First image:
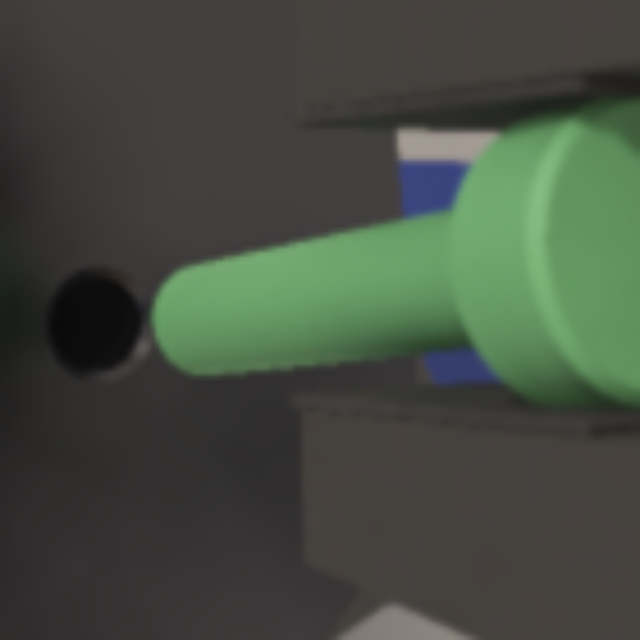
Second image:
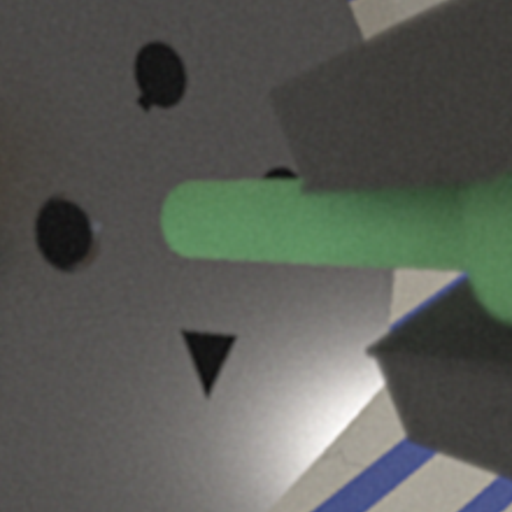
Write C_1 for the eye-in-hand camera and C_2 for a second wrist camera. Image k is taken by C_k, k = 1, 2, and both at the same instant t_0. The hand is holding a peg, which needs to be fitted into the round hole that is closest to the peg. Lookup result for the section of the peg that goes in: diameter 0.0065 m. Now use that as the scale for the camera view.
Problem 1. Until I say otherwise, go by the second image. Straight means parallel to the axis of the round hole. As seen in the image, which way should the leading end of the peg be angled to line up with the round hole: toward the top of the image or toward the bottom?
bottom

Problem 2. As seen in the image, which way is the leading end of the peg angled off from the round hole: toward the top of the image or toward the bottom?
top

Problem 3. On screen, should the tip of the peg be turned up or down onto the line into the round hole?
down

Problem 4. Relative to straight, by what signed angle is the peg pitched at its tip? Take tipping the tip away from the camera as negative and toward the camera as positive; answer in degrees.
-2°
